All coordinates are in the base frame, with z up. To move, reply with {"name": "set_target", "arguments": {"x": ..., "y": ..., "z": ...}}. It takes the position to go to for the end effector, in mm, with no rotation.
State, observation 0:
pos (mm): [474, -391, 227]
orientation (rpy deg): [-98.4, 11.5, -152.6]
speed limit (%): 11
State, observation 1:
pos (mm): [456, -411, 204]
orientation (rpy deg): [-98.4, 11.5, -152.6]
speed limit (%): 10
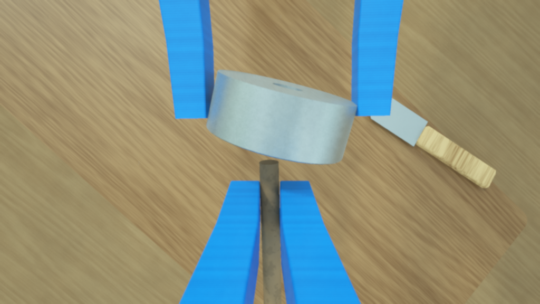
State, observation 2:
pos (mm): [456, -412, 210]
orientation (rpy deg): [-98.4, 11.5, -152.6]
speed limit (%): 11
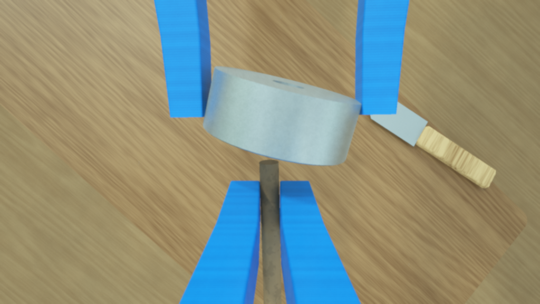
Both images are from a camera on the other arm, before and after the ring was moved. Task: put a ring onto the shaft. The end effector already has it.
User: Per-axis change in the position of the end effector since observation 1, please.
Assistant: [0, -1, 6]
